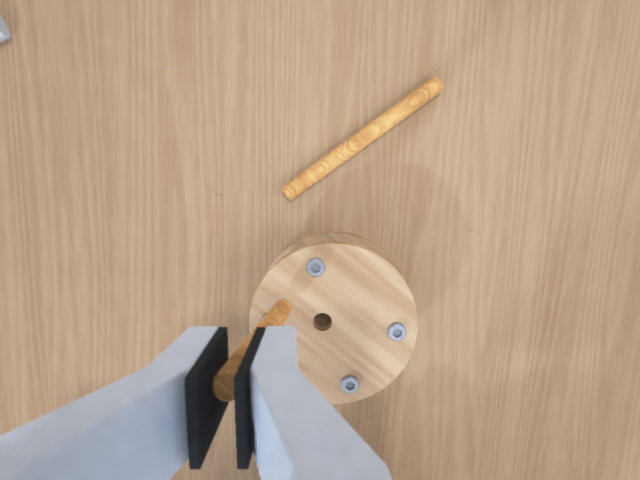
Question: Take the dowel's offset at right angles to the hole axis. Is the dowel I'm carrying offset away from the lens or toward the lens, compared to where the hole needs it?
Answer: It's offset toward the lens.
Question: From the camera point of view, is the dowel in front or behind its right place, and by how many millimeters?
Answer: In front, 5 mm
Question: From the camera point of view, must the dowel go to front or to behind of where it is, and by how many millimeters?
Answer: To behind, 5 mm
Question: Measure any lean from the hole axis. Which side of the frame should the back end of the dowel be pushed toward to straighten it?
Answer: Right
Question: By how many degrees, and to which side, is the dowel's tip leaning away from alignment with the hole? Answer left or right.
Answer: 4 degrees, right
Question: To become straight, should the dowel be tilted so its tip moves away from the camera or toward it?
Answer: It should be tilted so its tip moves toward the camera.
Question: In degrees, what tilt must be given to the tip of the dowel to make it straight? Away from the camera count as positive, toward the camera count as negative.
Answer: -6°
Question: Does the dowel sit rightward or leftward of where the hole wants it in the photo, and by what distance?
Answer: Leftward, 15 mm
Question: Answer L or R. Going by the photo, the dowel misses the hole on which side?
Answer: L
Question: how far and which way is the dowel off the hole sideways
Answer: 15 mm left
